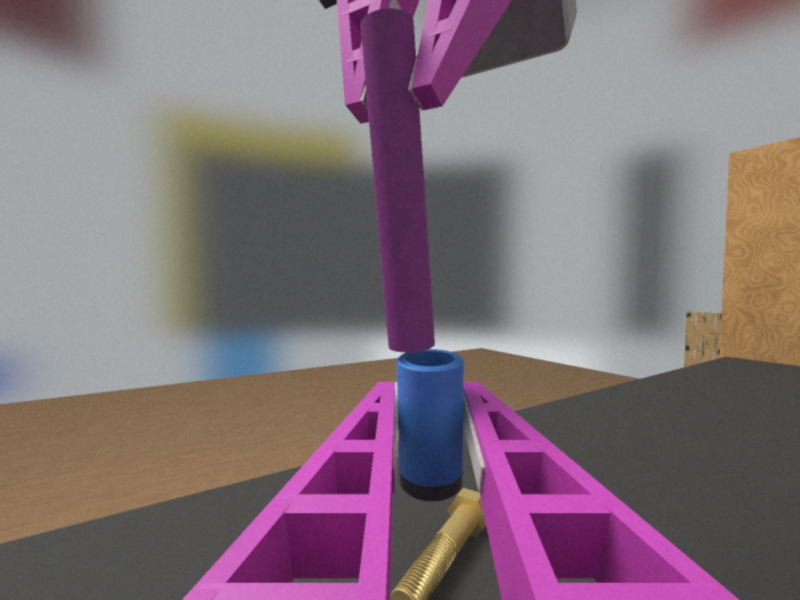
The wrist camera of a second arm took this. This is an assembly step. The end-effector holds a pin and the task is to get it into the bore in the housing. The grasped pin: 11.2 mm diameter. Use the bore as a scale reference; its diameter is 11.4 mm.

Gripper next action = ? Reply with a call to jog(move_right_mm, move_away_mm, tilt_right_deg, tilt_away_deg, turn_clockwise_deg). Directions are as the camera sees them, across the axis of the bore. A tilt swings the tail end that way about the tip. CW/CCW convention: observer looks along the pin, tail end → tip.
jog(4.3, -2.3, 3, -1, 0)
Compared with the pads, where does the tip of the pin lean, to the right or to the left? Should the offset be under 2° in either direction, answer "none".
Right
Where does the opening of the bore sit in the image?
[430, 358]
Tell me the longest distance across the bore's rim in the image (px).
49 px
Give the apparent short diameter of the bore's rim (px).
15 px
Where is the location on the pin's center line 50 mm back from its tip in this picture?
[394, 124]
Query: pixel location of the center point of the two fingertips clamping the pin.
[391, 105]
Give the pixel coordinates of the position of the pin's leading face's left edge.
[388, 346]
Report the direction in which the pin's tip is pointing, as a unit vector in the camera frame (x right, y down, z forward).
[0.08, 0.98, 0.17]
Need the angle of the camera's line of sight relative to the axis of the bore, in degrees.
72°
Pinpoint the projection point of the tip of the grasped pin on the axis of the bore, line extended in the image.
[429, 348]
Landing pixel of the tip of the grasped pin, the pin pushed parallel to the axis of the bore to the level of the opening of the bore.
[411, 355]
